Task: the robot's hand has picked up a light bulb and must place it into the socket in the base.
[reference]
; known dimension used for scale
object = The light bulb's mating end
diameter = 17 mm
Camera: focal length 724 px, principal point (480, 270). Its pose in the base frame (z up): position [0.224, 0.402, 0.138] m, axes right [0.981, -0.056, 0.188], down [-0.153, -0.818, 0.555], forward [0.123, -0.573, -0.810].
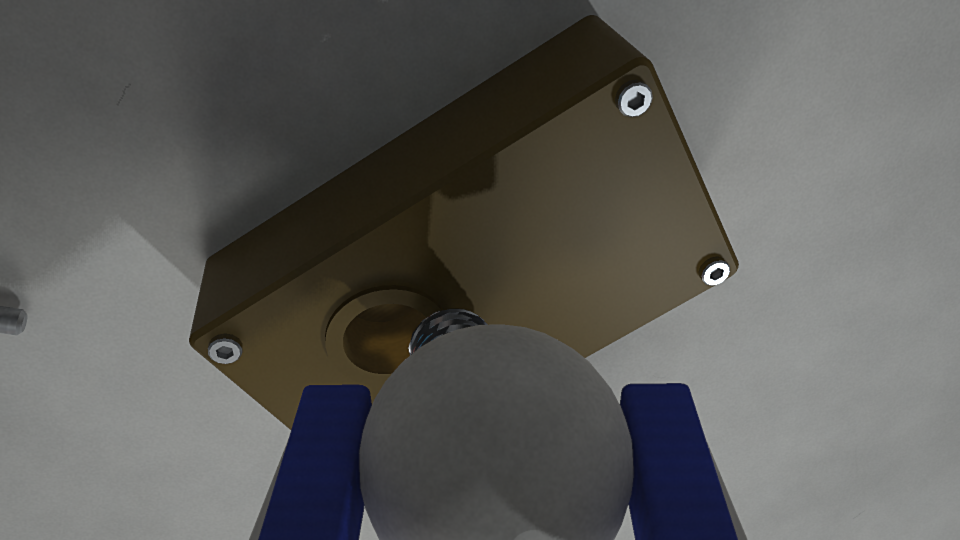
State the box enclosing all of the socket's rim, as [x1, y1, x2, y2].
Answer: [342, 303, 433, 374]
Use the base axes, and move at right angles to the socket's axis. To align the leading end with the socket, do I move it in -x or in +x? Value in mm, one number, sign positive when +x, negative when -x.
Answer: -12
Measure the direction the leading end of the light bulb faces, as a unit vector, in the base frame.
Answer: [-0.03, -0.27, -0.96]
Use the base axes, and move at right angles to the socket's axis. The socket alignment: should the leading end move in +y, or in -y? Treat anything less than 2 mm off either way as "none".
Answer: none
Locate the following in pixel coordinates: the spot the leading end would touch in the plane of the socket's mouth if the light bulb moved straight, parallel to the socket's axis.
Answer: (449, 335)
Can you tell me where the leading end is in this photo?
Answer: (451, 346)
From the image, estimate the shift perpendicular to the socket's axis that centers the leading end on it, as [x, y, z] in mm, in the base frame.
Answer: [-11.8, 1.3, 0.0]
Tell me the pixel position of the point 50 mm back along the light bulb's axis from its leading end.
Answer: (513, 505)
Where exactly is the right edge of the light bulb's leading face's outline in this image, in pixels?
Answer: (490, 338)
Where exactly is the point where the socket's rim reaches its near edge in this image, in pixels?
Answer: (380, 304)
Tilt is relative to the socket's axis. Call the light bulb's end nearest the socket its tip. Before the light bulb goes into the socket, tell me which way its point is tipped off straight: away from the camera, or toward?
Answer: Away
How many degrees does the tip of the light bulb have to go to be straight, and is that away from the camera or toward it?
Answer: 15°, toward the camera
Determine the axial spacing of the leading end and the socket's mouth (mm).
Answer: 3 mm
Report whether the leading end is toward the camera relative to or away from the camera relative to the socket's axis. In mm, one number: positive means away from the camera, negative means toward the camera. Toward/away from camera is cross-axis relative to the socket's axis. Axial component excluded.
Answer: +2
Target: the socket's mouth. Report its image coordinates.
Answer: (388, 340)
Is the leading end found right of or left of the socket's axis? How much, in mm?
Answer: Right, 12 mm
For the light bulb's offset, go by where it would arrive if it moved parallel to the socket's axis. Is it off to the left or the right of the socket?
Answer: right
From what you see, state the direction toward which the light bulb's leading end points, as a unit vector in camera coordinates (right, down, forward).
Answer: [-0.20, -0.31, 0.93]
